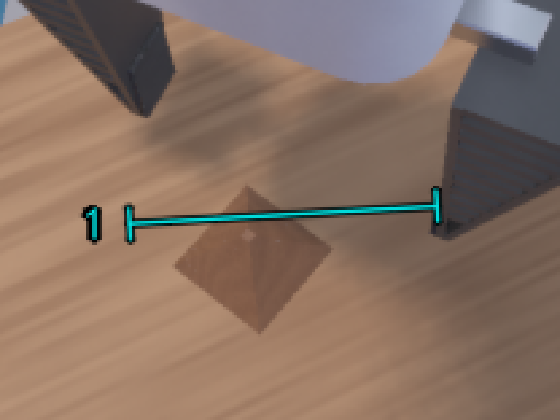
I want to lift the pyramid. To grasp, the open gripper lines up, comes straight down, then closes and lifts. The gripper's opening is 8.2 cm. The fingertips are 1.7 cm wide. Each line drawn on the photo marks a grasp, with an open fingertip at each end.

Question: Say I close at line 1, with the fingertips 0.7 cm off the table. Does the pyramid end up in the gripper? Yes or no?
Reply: No
